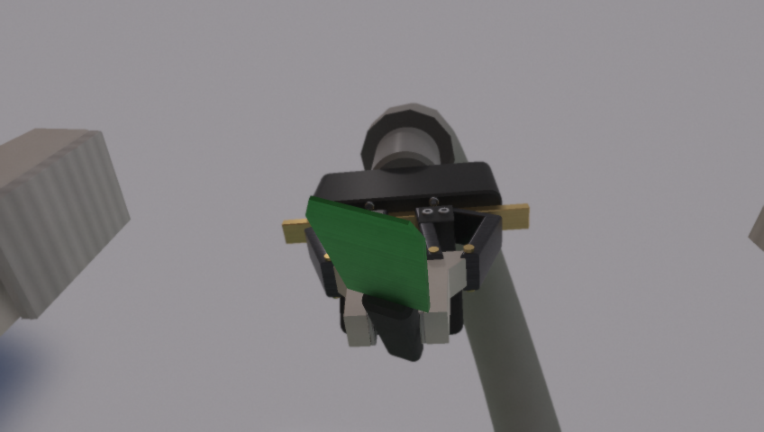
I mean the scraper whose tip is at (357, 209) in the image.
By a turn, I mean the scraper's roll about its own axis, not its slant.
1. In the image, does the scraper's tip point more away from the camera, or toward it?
Toward

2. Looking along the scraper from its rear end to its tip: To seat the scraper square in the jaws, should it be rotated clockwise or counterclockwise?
Clockwise
